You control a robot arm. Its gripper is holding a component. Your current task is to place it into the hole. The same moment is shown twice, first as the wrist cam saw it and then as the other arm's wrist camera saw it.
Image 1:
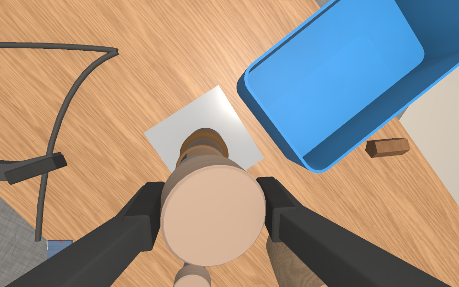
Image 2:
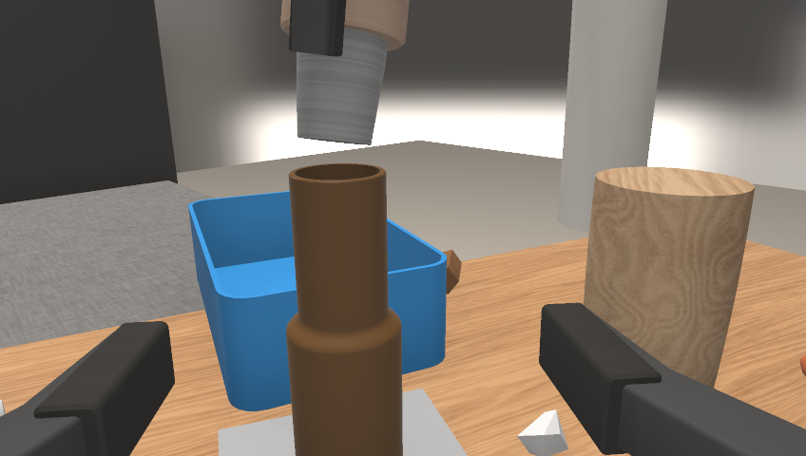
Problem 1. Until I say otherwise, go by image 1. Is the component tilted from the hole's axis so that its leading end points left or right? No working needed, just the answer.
left

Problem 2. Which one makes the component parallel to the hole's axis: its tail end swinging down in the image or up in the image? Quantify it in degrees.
up, 4 degrees

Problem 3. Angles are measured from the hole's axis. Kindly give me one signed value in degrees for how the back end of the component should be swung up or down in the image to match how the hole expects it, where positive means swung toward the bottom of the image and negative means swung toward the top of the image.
-4°

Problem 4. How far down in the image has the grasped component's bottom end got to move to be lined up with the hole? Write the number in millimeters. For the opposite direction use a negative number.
-0.3

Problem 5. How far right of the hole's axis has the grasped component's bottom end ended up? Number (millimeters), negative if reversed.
-2.4

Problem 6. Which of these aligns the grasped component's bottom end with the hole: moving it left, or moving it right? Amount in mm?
right, 2.4 mm
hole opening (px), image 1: (202,170)
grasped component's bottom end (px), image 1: (196,175)
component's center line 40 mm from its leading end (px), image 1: (213,211)
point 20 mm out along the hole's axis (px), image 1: (200,180)
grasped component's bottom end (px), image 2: (334,141)
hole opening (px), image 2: (337,171)
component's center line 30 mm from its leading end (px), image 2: (343,34)
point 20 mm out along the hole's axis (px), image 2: (334,102)
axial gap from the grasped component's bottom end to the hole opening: 9.4 mm
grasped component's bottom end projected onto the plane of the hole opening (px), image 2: (335,172)
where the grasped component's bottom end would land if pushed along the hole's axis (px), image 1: (197,171)

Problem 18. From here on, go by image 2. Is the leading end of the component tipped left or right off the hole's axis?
left

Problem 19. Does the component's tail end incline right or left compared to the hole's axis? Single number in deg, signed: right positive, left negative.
7
